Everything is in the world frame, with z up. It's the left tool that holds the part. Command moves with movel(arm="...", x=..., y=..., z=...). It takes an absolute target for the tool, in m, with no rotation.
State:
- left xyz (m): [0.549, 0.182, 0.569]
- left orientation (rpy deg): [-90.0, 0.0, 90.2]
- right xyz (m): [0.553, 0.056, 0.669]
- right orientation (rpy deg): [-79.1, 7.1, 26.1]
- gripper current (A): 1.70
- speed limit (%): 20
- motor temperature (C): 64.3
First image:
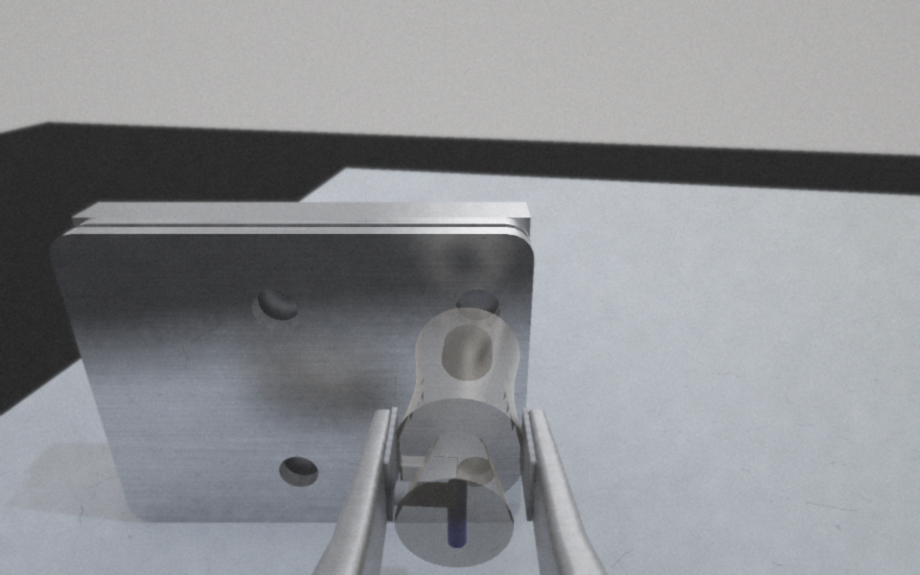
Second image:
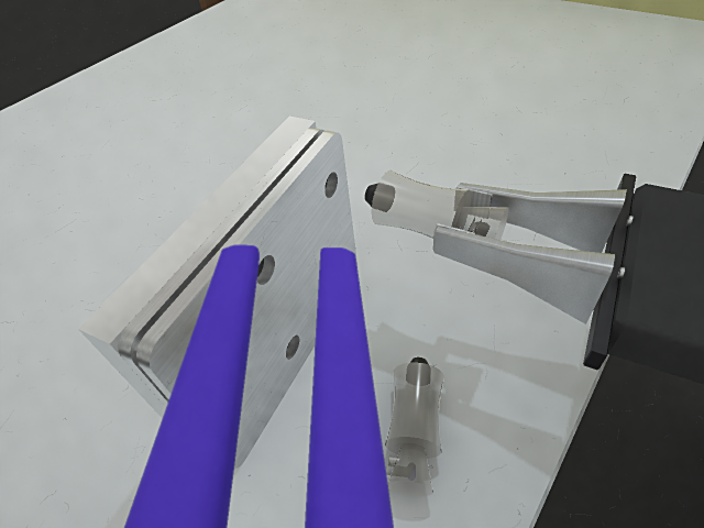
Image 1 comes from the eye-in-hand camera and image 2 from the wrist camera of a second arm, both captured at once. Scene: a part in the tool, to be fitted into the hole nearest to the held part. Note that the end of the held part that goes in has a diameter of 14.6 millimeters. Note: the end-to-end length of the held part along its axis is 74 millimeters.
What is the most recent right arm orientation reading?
[-79.1, 7.1, 26.1]

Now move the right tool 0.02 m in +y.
movel(arm="right", x=0.553, y=0.076, z=0.669)
